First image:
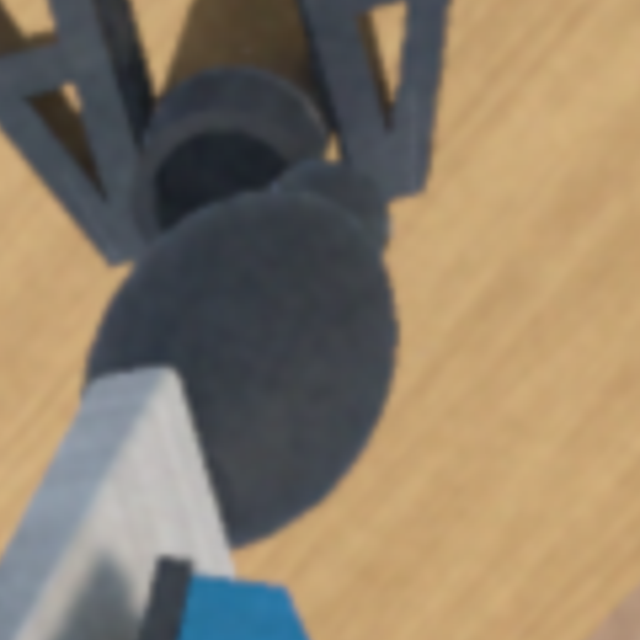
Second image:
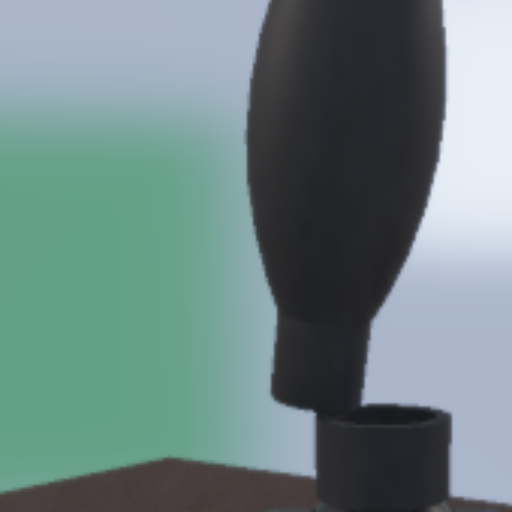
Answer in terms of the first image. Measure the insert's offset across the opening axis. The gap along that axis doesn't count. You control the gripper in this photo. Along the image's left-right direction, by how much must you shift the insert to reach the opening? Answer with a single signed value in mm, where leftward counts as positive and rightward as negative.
+7.5 mm
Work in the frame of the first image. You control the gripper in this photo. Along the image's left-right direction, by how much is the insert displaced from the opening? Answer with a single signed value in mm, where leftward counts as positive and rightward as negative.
-7.5 mm
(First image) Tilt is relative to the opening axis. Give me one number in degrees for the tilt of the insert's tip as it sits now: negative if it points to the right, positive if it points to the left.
-8°
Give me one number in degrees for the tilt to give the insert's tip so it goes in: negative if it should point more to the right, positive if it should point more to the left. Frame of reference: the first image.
+8°
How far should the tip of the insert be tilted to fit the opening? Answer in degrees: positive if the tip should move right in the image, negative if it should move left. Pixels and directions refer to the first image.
-8°
